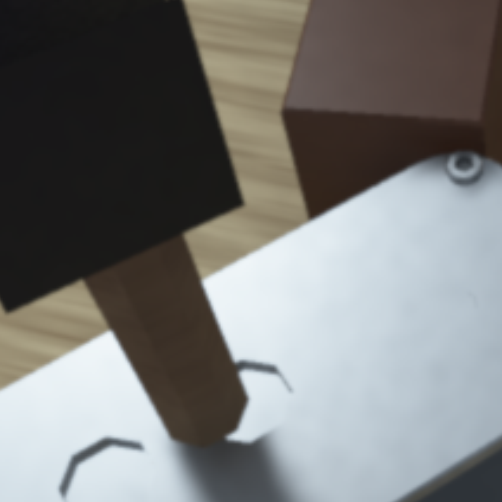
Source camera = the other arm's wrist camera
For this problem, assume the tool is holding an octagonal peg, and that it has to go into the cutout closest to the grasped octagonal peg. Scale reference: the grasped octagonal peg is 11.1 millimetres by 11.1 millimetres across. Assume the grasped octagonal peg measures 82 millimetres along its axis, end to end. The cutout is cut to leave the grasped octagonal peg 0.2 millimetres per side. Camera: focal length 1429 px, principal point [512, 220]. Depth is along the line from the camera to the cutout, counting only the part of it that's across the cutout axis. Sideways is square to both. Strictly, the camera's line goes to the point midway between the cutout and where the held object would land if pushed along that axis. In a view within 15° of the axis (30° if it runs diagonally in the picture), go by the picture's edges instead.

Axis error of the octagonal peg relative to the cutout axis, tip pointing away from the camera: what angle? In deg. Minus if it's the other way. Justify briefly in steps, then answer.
Tip at [203, 405]
30 mm back along its center line: [153, 300]
If it were straight, that would be at [147, 282]
The difference has a component of 18.9 px towards the camera
At about 7.18 px/mm, that's 18.9 / 7.18 = 2.6 mm
Its upper end leans asin(2.6 / 30) = 5° that way, so its tip points away from the camera
Answer: 5
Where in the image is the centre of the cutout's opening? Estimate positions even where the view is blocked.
[245, 400]
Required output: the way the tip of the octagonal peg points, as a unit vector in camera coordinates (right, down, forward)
[0.00, 0.50, 0.86]
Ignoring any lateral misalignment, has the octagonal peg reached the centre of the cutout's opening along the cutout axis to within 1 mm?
yes
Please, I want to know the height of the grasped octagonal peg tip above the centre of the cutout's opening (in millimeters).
0.7
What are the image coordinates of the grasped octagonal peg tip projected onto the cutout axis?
[244, 397]
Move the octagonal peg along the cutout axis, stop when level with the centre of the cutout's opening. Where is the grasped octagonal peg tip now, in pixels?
[204, 407]
